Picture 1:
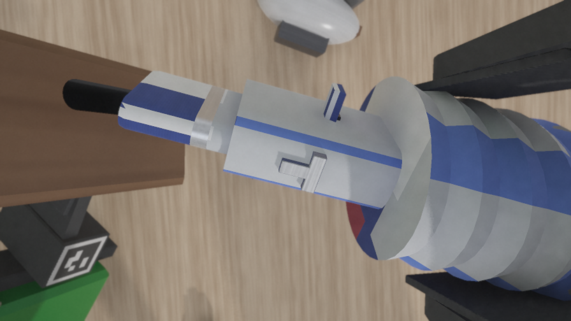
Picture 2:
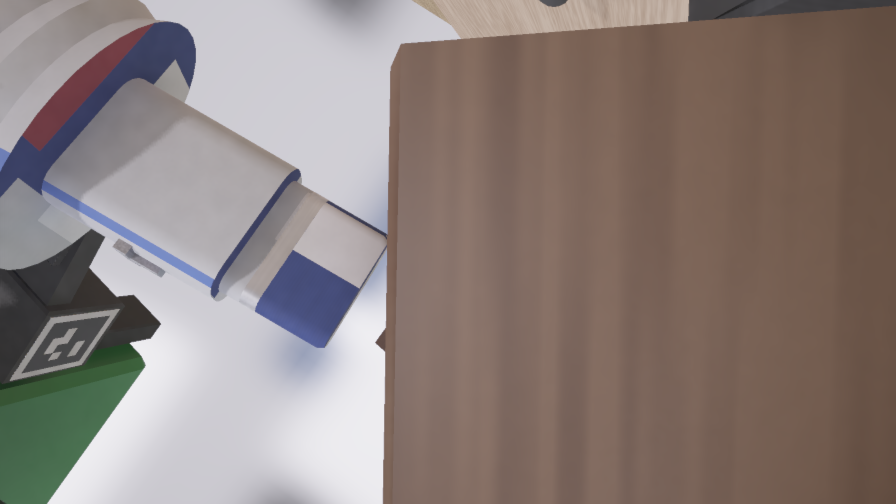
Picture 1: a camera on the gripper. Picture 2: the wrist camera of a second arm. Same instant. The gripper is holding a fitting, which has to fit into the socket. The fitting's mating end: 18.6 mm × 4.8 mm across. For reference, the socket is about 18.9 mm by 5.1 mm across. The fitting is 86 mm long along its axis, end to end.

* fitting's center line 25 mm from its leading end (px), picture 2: [203, 202]
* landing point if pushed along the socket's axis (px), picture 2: [428, 295]

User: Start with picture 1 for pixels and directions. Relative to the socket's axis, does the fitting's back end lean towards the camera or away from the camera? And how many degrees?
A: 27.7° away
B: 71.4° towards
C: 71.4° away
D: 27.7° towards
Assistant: A
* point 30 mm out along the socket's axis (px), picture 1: [260, 95]

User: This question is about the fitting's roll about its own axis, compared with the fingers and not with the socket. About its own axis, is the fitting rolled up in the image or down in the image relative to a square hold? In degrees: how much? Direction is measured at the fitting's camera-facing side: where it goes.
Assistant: 27.1° down
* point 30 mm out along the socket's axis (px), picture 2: [236, 260]

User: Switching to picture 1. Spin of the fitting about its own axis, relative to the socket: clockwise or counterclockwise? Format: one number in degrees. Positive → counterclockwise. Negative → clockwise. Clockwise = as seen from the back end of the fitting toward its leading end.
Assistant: 23.7
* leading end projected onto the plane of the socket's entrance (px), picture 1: [91, 97]
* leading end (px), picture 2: [358, 292]
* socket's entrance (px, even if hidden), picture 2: [429, 266]

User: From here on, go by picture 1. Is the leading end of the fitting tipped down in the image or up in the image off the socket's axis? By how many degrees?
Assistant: 17.2° up
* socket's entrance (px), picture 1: [109, 99]

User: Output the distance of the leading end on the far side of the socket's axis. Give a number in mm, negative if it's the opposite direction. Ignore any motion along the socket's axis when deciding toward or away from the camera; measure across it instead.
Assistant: -3.9

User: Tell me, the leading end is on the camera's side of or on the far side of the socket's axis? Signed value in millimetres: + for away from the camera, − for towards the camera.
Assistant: -3.9
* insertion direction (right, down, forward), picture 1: [-0.92, -0.03, 0.38]

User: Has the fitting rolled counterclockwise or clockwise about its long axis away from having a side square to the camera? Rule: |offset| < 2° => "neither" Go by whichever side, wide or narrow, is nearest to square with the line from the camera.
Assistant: counterclockwise
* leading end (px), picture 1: [138, 95]
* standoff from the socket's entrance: 10.2 mm
